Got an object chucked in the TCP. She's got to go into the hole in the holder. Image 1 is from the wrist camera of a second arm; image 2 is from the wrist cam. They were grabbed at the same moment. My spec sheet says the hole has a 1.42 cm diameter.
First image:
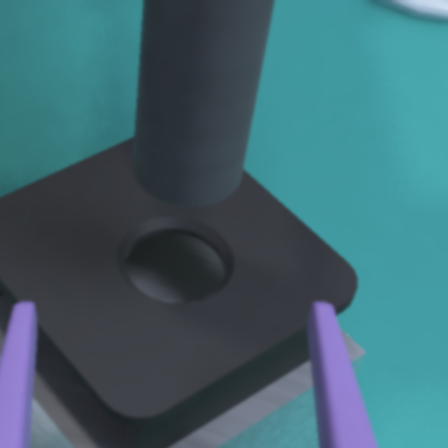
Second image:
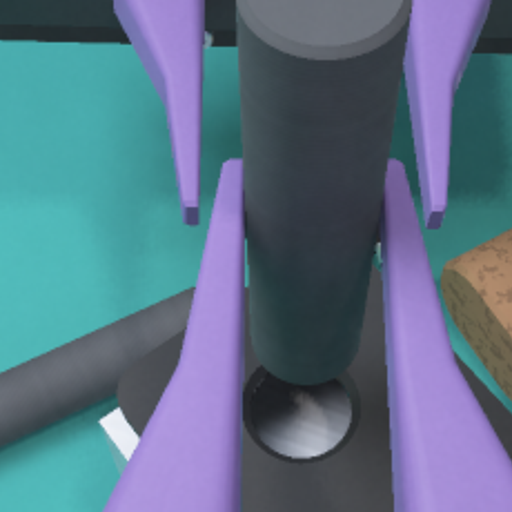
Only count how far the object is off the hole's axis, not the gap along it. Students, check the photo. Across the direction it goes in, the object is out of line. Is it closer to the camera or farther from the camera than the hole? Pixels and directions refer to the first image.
Closer
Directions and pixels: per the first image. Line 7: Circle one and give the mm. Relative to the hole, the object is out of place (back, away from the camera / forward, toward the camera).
Forward, toward the camera, 2 mm
